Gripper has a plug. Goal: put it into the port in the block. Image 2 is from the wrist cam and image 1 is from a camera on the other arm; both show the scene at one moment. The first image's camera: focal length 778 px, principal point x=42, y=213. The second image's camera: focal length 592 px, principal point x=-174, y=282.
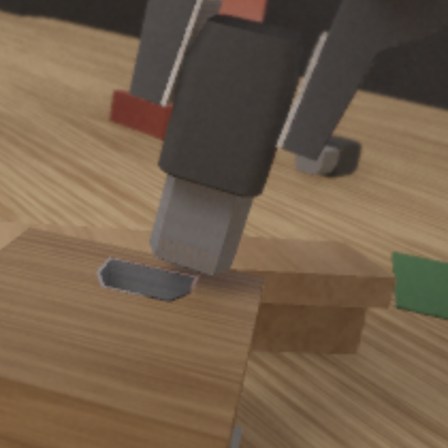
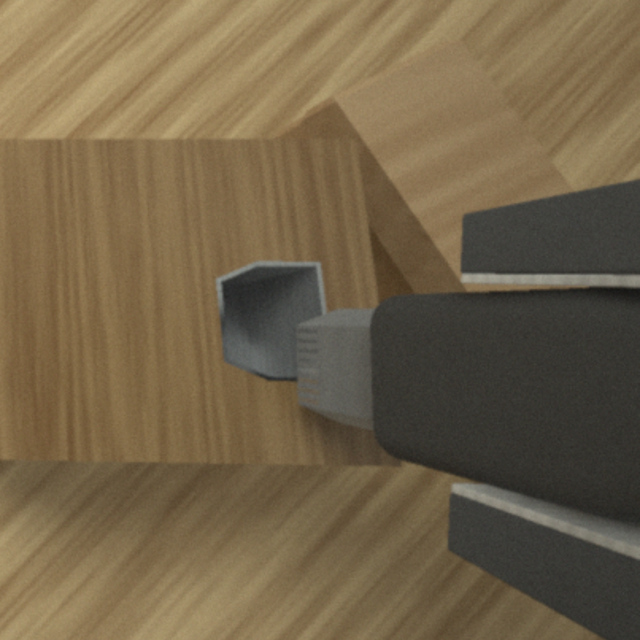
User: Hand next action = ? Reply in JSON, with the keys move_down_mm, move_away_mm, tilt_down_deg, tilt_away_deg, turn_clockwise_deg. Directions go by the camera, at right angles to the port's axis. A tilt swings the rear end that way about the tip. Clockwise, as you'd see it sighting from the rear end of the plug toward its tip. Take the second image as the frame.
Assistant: {"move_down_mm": -6.6, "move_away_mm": -4.9, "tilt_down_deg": -6, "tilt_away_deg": 5, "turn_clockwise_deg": -1}
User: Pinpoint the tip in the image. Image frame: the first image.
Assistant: x=190, y=254
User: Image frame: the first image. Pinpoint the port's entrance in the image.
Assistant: x=144, y=280
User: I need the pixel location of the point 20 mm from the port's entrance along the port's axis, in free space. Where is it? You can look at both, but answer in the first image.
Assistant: x=162, y=165
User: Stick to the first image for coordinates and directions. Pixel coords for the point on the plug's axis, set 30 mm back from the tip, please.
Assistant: x=239, y=84
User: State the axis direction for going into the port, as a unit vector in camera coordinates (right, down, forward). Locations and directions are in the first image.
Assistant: [-0.10, 0.95, 0.30]
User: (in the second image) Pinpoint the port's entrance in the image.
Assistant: x=273, y=320
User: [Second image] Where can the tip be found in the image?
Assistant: x=348, y=365
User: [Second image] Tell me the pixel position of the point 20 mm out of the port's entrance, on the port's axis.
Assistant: x=412, y=300
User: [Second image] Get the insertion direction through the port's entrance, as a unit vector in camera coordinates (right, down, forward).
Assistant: [0.03, 0.16, 0.99]
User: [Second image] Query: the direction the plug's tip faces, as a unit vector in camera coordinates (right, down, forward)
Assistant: [0.10, 0.05, 0.99]
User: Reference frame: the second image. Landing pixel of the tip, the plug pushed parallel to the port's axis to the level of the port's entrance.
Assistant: x=321, y=366
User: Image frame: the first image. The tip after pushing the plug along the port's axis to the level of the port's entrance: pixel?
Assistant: x=186, y=277
